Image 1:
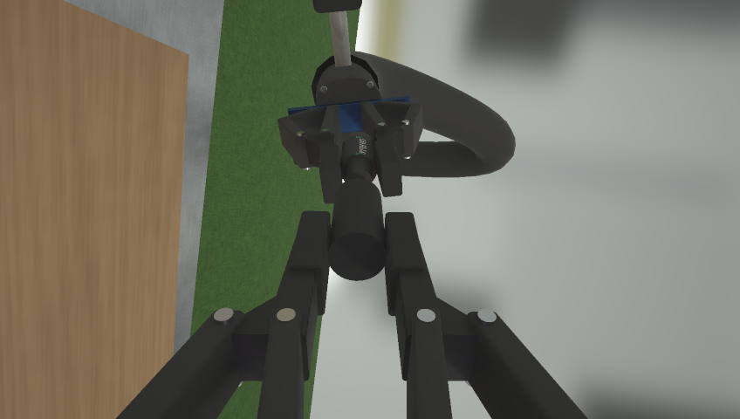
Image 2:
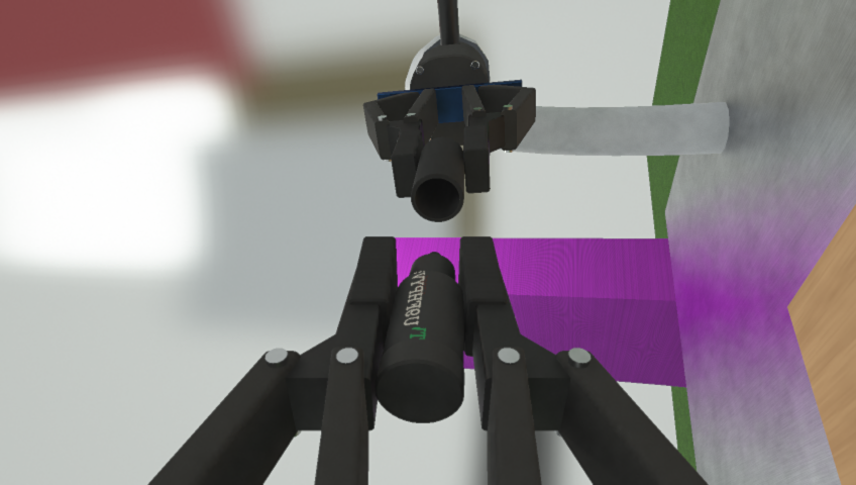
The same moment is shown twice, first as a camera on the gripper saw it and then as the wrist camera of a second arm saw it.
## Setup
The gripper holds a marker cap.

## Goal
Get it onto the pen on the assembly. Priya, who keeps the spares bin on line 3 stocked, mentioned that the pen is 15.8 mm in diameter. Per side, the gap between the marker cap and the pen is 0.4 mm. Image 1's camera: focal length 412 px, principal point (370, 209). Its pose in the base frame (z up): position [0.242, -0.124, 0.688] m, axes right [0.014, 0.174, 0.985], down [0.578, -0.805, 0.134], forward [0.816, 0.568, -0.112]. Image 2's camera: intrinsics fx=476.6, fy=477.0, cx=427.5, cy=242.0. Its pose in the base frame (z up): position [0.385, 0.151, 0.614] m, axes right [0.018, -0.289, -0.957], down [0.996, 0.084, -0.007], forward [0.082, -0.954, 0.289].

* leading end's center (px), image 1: (358, 199)
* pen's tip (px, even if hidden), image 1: (358, 189)
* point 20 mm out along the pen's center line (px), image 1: (358, 209)
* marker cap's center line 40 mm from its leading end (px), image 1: (357, 253)
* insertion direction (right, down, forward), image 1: [-0.02, -0.49, 0.87]
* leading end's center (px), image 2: (437, 198)
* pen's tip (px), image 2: (434, 257)
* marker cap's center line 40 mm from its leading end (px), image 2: (442, 160)
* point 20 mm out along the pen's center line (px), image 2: (437, 228)
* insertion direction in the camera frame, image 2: [-0.07, 0.50, -0.86]
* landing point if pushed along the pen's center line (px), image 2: (432, 234)
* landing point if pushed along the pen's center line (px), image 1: (358, 173)
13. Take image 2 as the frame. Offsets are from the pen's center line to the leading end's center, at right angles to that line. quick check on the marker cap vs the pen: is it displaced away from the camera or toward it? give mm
toward the camera, 8.7 mm
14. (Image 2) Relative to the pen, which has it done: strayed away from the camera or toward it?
toward
